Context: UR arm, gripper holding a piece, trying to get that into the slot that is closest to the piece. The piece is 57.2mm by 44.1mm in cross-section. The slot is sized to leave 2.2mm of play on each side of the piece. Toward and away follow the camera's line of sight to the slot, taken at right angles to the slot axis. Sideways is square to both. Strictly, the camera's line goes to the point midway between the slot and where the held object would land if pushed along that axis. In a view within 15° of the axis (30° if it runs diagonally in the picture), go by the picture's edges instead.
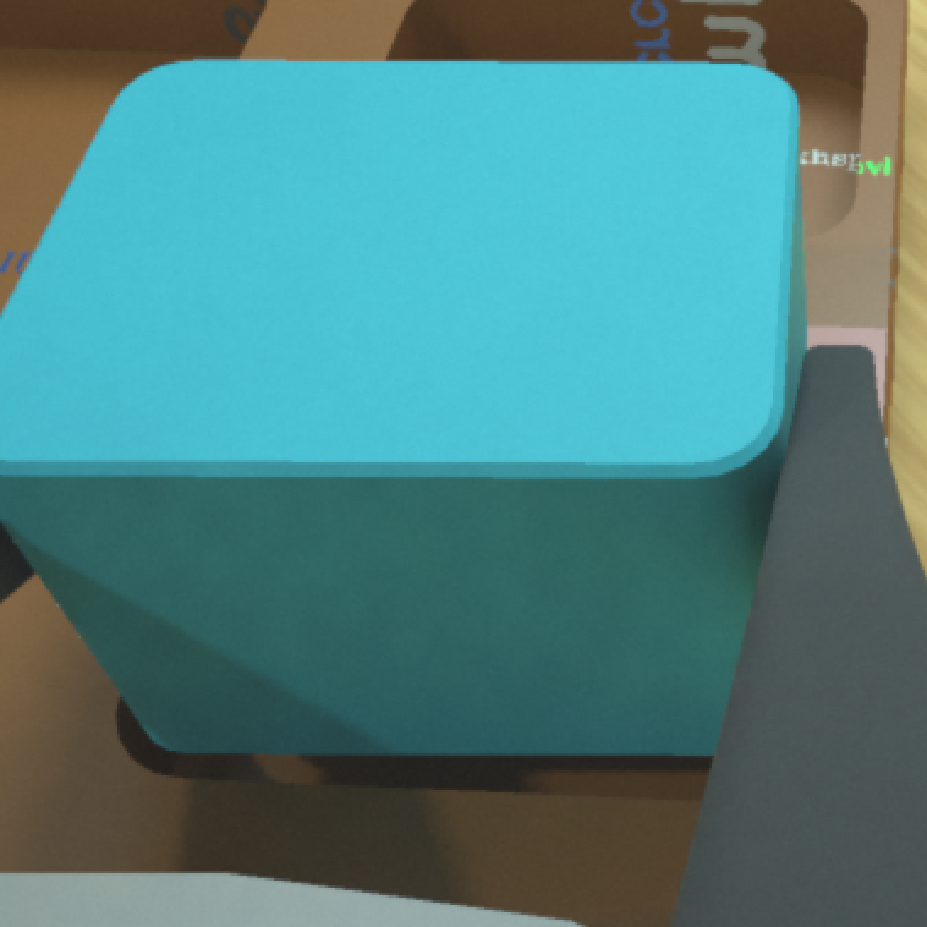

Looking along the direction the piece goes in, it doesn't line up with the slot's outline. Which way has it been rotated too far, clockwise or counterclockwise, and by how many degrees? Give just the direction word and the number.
counterclockwise 2
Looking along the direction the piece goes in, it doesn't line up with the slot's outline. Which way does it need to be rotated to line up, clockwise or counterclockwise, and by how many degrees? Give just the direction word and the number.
clockwise 2
